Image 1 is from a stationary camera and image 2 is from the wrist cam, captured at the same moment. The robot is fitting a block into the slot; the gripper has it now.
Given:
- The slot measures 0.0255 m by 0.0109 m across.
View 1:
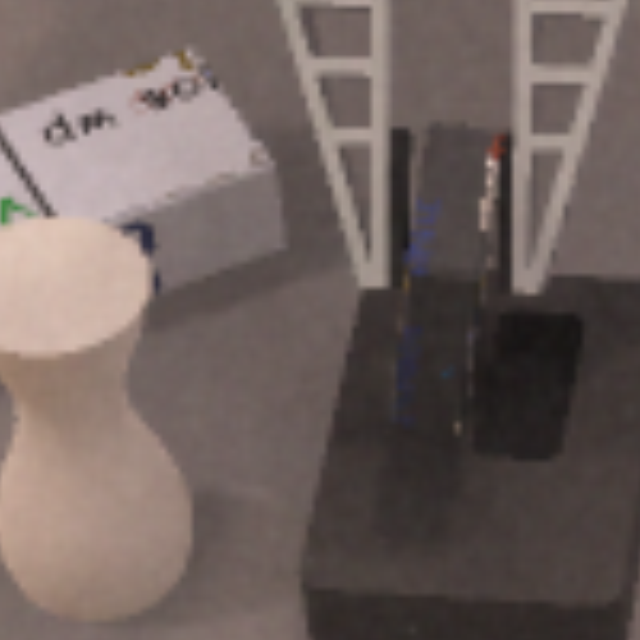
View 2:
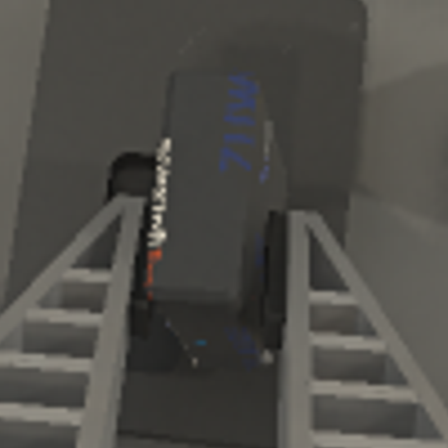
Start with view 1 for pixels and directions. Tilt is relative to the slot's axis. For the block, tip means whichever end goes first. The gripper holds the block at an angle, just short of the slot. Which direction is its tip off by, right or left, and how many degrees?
Left, 9 degrees

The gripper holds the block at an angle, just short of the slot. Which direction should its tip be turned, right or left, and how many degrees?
Right, 9 degrees

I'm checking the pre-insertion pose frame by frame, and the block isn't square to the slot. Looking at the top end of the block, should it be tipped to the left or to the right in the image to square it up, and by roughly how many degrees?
To the left, about 9°

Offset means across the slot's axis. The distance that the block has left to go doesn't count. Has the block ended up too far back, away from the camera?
Yes

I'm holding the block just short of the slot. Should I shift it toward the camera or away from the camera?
I should shift it toward the camera.

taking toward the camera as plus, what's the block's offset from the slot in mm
-2.4 mm

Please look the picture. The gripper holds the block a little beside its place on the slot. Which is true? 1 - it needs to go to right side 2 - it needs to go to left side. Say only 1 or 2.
1

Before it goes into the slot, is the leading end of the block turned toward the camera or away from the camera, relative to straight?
away

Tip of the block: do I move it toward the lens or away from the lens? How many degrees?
Toward the lens, 7°

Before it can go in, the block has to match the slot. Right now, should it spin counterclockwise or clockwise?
clockwise
